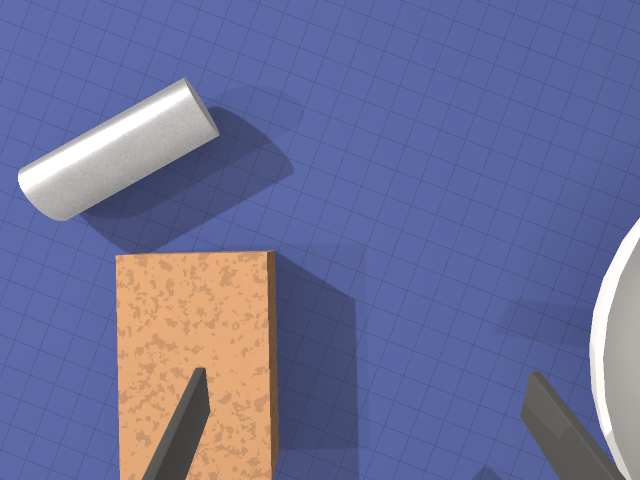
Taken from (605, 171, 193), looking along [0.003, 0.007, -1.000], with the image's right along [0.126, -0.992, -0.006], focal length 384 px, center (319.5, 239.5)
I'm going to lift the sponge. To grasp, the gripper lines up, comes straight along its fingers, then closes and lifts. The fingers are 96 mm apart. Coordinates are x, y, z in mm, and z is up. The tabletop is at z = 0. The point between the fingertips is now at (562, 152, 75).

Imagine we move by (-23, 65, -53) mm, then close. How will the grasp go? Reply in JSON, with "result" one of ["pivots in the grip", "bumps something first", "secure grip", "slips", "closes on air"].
{"result": "secure grip"}
